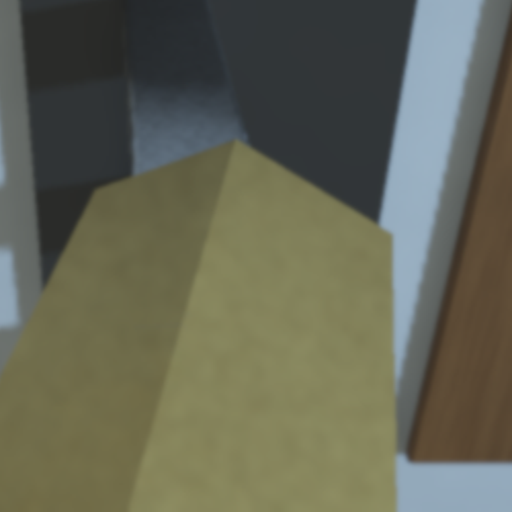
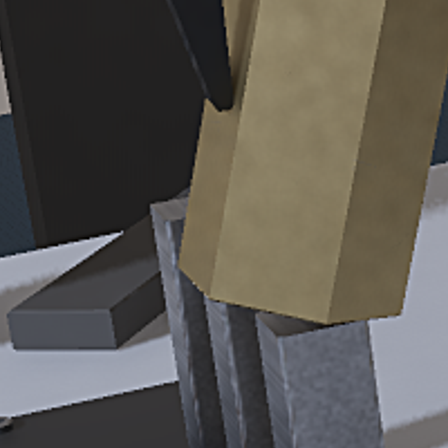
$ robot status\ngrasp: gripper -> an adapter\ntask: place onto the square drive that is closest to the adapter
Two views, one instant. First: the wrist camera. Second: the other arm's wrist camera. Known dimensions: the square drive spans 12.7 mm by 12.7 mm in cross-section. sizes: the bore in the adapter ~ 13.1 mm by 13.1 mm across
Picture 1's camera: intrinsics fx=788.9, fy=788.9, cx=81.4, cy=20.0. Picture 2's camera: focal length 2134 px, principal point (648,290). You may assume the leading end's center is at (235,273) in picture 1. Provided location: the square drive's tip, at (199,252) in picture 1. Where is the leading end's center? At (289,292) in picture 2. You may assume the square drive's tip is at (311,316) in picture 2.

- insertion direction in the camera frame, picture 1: [0.02, -0.45, 0.89]
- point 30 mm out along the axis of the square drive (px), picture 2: (281,101)
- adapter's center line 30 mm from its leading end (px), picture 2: (328,74)
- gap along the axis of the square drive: 4.3 mm
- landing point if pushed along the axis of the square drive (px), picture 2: (293,323)
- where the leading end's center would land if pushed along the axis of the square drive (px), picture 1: (228,241)

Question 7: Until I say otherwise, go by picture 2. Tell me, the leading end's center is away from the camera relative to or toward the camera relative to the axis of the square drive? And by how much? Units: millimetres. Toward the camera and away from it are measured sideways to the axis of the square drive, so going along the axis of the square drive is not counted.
toward, 2.0 mm

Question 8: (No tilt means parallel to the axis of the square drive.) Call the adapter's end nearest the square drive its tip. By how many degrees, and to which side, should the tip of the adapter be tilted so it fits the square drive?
17° to the right

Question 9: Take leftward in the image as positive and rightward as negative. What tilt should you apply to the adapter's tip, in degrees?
-17°

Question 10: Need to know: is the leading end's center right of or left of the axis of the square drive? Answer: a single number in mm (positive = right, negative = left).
-2.5

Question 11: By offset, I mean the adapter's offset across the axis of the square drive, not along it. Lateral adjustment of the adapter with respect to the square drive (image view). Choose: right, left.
Right

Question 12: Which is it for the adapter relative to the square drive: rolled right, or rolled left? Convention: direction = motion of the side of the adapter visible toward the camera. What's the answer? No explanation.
right

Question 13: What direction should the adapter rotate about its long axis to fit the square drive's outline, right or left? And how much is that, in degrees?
left, 3°

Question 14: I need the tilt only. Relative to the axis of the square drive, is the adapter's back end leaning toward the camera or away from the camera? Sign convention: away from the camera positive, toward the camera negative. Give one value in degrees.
+3

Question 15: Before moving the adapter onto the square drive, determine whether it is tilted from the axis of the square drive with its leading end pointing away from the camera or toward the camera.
toward

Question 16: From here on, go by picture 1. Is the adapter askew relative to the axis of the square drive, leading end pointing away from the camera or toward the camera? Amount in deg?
away, 4°

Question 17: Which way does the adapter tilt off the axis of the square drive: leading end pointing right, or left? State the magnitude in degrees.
right, 17°

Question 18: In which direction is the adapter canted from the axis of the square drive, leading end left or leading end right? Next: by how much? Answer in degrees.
right, 17°
